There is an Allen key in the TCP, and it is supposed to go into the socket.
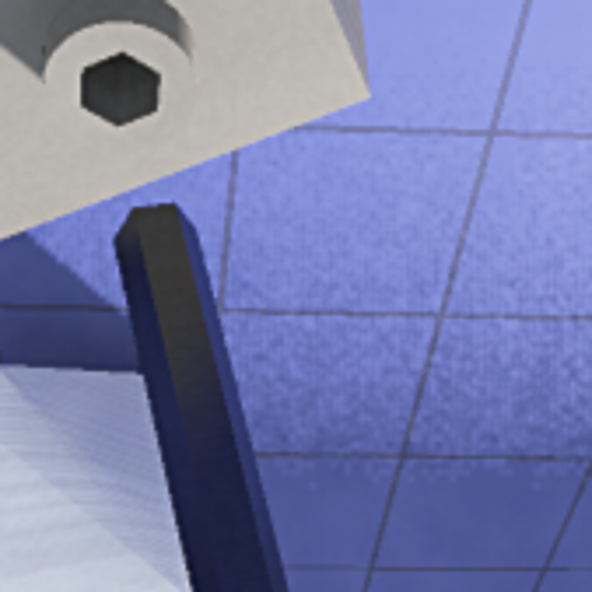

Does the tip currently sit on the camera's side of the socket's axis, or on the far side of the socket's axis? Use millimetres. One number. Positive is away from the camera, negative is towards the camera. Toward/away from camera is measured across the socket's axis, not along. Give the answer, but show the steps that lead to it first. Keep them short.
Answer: Tip at (153, 231), socket at (120, 90)
Gap along the axis ≈ 9.1 mm
Pushed straight in, it lands at (151, 145)
Its miss has a component of 55.4 px away from the camera
Scale that way ≈ 10.36 px/mm
Offset = 55.4 / 10.36 = 5.3 mm
So: 5.3
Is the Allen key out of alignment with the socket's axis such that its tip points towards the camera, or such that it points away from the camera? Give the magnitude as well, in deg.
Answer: Away, 3°
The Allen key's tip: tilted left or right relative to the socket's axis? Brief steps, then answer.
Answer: Tip at (153, 231)
30 mm back along its center line: (225, 530)
If it were straight, that would be at (163, 549)
The difference has a component of 62.5 px right
At about 13.87 px/mm, that's 62.5 / 13.87 = 4.5 mm
Its tail end leans asin(4.5 / 30) = 9° that way, so its tip points left
So: Left
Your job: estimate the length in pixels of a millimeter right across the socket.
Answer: 12.8
